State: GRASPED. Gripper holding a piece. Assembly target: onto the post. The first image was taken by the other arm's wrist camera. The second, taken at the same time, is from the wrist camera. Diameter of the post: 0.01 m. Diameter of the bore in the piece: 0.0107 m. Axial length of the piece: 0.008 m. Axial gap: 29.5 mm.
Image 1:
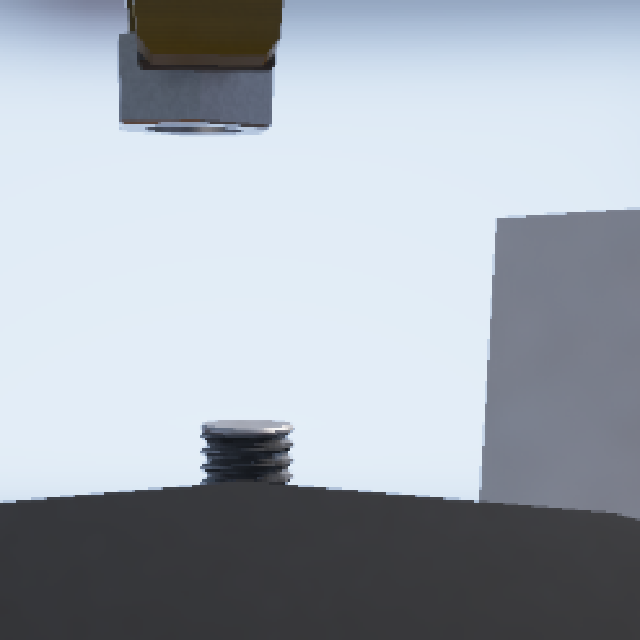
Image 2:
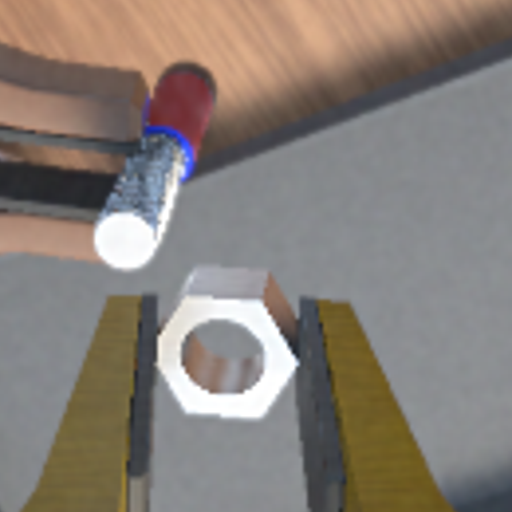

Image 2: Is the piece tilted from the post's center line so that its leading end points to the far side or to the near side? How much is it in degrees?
near side, 1°
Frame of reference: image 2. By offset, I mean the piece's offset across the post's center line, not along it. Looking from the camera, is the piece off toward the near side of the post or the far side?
Near side
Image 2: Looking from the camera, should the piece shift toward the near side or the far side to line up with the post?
Far side
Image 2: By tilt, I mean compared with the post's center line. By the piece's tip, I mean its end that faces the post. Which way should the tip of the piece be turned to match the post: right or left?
Left
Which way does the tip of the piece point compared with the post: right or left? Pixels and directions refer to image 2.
Right
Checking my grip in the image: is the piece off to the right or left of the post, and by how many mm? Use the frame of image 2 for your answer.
Right, 17.8 mm
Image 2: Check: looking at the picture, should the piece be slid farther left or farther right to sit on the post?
Farther left
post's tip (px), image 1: (247, 423)
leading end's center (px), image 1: (193, 129)
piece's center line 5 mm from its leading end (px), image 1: (193, 79)
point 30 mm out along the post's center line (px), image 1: (249, 100)
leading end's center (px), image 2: (232, 322)
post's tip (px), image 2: (124, 241)
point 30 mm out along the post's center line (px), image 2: (82, 342)
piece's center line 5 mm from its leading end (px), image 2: (227, 343)
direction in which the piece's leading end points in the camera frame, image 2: [0.15, -0.28, 0.95]
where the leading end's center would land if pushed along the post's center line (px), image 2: (254, 224)
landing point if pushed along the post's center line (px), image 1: (195, 406)
